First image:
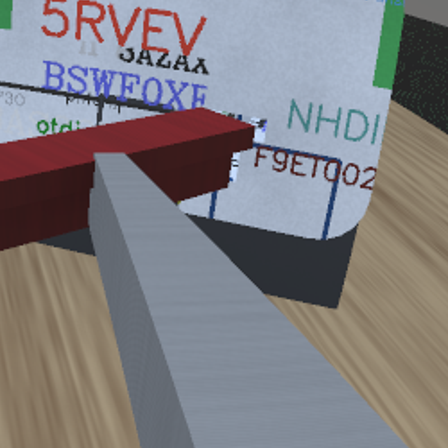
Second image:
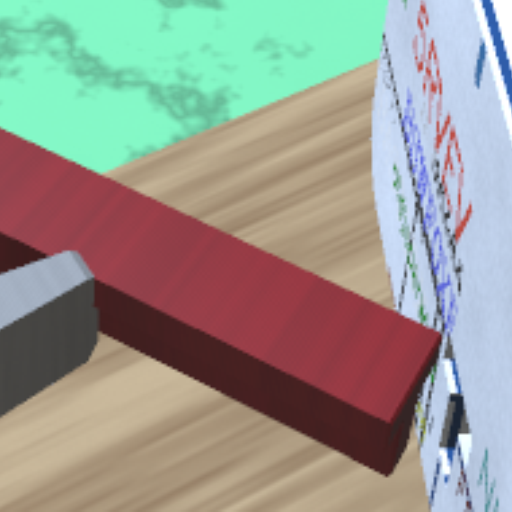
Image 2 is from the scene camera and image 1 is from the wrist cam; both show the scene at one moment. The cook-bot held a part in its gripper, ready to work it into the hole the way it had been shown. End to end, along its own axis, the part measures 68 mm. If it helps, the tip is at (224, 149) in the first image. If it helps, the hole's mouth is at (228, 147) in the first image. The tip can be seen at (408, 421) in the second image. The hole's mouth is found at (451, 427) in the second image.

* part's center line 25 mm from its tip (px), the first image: (136, 171)
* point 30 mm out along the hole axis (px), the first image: (201, 200)
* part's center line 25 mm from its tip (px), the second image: (210, 324)
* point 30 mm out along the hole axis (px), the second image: (182, 427)
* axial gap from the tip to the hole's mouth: 5 mm
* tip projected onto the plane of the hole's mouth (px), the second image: (452, 421)
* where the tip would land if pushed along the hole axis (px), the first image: (228, 142)

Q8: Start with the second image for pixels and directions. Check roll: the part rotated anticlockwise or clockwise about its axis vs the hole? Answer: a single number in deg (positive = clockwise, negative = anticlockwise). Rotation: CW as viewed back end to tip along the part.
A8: -1

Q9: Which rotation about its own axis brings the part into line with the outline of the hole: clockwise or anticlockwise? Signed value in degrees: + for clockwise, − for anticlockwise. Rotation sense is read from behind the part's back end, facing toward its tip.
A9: 1

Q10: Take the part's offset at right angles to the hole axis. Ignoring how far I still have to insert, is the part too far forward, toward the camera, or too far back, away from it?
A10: It's too far forward.

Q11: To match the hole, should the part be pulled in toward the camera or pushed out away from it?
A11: Pushed out

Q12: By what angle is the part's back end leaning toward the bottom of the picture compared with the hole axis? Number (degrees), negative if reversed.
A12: -26

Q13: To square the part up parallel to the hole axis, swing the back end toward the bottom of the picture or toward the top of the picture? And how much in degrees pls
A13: 26 degrees down

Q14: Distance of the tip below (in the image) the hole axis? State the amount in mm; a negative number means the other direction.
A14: -1

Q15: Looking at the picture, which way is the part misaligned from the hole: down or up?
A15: Up

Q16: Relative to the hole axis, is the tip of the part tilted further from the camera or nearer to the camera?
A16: nearer

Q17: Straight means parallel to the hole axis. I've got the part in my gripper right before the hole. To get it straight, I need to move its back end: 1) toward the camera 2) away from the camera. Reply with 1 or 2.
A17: 1
